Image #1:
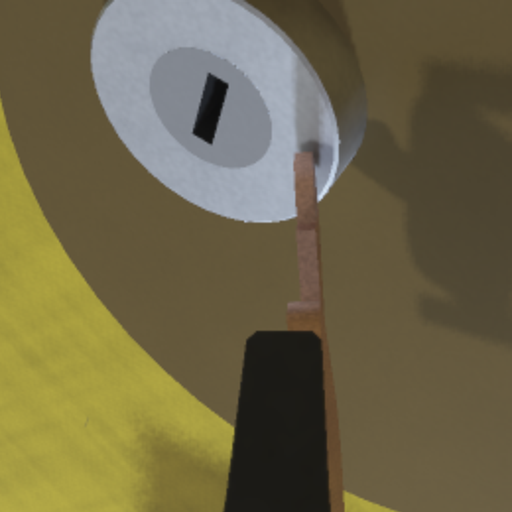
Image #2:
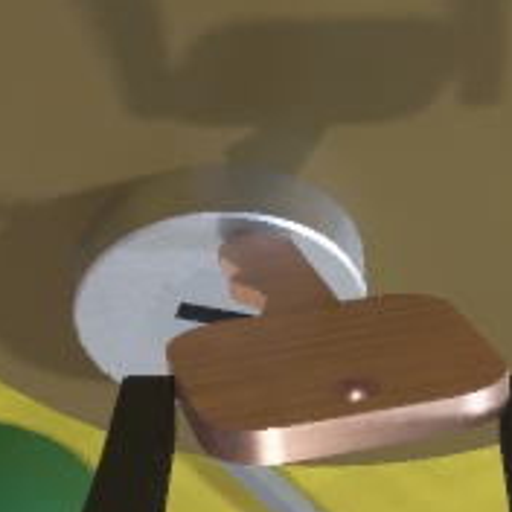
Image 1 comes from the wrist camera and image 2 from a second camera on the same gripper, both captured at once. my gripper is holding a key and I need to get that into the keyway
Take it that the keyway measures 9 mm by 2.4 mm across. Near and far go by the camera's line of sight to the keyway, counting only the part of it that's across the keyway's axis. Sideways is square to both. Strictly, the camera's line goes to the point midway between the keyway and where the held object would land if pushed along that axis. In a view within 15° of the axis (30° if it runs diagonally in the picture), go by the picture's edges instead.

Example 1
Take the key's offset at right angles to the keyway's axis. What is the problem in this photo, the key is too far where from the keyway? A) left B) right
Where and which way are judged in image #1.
B
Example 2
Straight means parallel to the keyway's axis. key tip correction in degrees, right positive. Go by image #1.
30
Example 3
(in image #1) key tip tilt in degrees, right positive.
-30
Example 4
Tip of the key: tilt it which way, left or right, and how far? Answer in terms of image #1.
30° to the right
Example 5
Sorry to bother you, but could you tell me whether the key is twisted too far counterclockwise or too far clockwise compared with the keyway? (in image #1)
Counterclockwise
